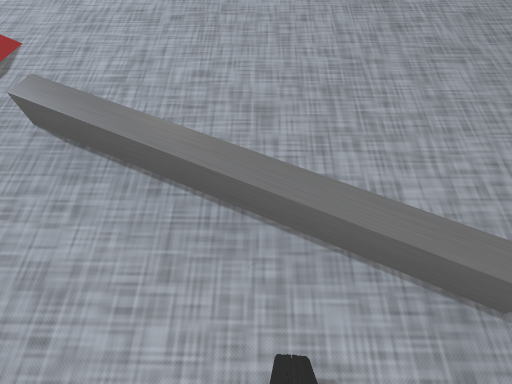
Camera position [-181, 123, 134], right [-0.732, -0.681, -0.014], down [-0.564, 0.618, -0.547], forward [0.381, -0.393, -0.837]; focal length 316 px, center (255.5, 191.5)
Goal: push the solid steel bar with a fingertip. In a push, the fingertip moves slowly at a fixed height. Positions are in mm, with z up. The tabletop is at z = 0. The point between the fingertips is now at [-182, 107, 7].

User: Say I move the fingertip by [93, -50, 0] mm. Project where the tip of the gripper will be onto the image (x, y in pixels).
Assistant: [214, 146]

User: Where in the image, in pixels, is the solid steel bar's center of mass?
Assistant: [228, 173]

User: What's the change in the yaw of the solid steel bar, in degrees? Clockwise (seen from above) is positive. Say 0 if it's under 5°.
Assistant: 0

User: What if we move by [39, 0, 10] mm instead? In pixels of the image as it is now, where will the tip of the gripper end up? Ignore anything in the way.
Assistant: [212, 277]
